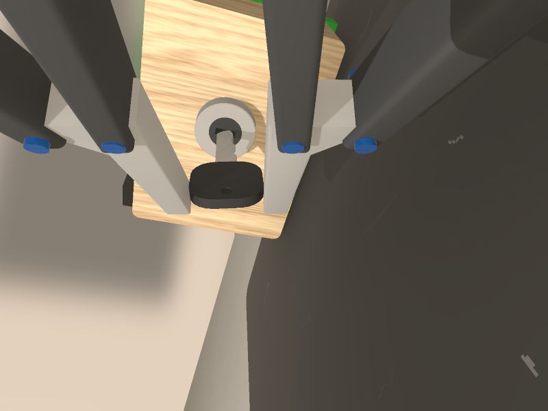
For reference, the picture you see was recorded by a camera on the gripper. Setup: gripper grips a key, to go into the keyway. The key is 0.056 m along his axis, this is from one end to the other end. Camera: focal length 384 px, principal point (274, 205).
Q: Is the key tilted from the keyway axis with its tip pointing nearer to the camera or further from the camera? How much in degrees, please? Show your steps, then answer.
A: If it were straight, the key would be seen about 26° from end-on
It's seen about 24° from end-on
Its back end leans 26 - 24 = 2° nearer to the camera, so its tip points further from the camera
Final answer: 2 degrees further

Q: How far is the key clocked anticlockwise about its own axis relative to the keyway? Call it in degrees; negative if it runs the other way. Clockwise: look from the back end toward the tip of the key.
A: 14

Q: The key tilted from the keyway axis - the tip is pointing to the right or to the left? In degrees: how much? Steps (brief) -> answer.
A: Tip at (227, 133)
50 mm back along its center line: (226, 193)
If it were straight, that would be at (222, 197)
The difference has a component of 4.3 px to the right
At about 2.93 px/mm, that's 4.3 / 2.93 = 1.5 mm
Its back end leans asin(1.5 / 50) = 2° that way, so its tip points to the left
Final answer: 2 degrees left

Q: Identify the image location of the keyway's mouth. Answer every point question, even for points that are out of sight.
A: (225, 132)

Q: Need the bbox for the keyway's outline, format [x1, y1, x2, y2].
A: [214, 127, 236, 137]

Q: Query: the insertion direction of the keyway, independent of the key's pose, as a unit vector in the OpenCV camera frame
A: [-0.06, -0.59, 0.81]

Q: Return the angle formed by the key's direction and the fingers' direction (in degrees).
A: 52

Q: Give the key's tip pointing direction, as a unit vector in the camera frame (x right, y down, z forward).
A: [-0.09, -0.57, 0.82]

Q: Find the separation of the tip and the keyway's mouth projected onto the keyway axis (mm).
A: 1.6

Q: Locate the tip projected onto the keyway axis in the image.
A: (225, 134)

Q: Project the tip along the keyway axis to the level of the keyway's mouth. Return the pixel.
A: (227, 132)
